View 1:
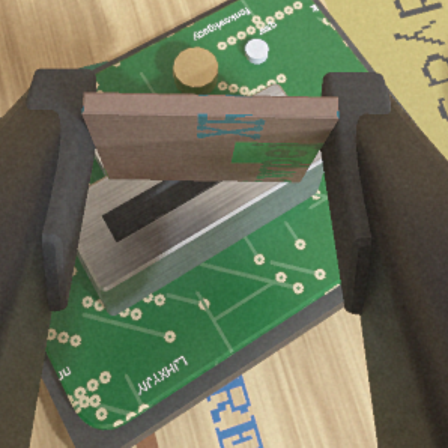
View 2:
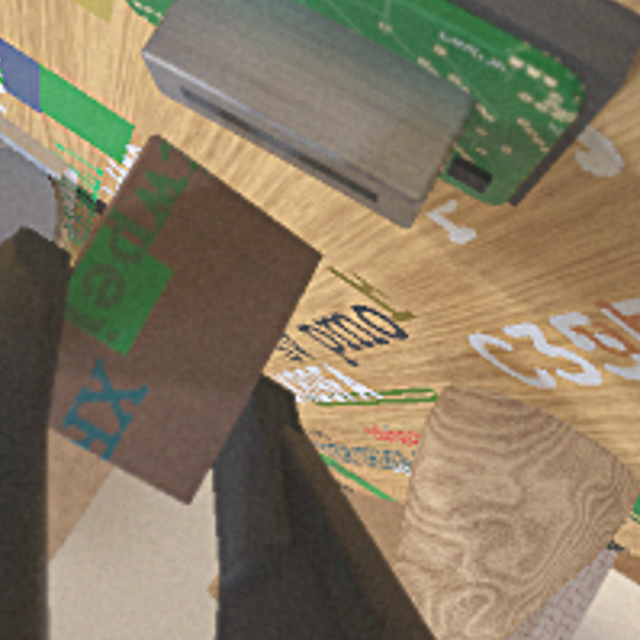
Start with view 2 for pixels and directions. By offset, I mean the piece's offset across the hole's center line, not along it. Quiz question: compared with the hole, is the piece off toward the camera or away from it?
Toward it
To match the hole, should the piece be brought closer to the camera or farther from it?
Farther
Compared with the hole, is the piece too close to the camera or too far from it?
Too close
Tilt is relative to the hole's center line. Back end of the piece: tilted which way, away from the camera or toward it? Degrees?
Toward the camera, 9°
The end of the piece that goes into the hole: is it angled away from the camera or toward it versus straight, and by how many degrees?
Away from the camera, 9°
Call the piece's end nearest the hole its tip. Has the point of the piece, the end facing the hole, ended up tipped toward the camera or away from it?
Away from it
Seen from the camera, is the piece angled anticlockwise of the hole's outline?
No
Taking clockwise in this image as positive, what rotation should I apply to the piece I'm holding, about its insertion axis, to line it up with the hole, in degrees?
-32°
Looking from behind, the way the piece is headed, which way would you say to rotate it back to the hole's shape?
Counterclockwise.
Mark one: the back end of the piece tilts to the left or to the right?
right
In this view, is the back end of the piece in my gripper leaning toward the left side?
No
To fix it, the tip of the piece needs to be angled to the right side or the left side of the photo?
It needs to be angled to the right side.
